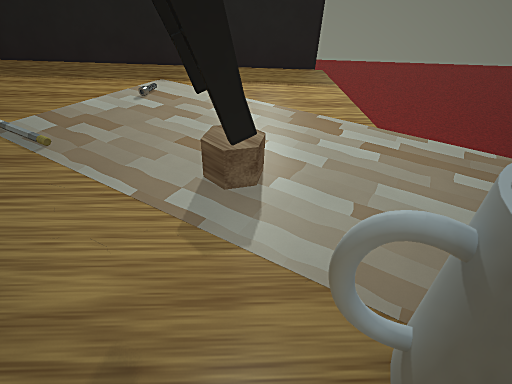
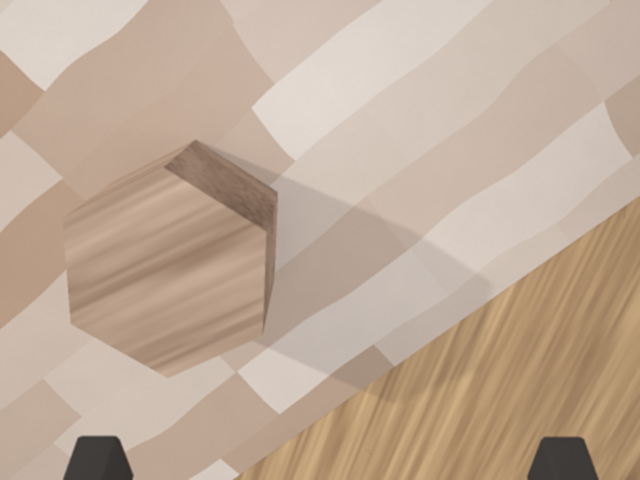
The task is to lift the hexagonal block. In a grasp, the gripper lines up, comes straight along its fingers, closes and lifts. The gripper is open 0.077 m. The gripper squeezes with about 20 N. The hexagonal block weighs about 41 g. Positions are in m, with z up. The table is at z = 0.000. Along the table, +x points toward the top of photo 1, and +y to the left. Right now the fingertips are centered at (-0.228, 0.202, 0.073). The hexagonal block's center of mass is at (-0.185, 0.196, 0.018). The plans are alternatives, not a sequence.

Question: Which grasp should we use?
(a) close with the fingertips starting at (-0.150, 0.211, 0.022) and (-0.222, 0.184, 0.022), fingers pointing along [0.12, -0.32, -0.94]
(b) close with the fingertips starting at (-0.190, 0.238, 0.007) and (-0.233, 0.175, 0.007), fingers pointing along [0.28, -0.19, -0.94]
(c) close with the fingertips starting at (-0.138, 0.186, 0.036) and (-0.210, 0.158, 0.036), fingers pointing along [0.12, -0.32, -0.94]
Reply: (a)

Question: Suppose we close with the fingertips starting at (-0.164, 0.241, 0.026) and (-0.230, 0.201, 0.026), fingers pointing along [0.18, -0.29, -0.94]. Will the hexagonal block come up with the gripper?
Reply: No.

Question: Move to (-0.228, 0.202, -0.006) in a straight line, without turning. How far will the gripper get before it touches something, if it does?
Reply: About 0.036 m

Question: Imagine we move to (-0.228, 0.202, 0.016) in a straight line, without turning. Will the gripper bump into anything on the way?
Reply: Yes.

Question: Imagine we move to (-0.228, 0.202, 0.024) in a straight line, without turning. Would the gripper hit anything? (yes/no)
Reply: yes
